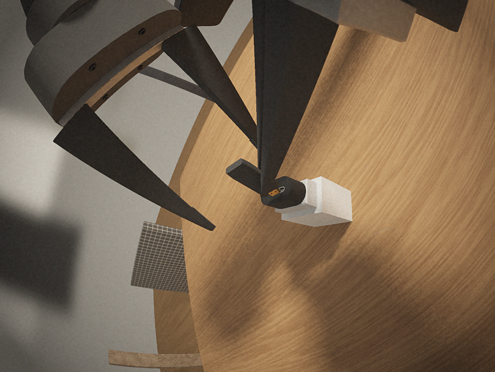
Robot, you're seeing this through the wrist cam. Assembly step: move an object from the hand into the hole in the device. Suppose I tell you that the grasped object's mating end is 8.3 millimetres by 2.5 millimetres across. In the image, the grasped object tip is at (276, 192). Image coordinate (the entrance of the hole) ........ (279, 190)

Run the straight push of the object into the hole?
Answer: Not yet. Tilt the object's tail end 10.1° toward the bottom of the picture and 9.8° away from the viewer, pivoting on its tip. Turn it 16.7° clockwise, as seen from its tail end. Move the object 2.7 mm toward the top of the picture and 1.4 mm away from the viewer. Then push it straight in.
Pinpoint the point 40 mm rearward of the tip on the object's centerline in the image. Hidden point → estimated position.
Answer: (235, 166)
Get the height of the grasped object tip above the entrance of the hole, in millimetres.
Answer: 3.7 mm
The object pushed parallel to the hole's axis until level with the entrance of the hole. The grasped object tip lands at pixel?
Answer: (279, 194)
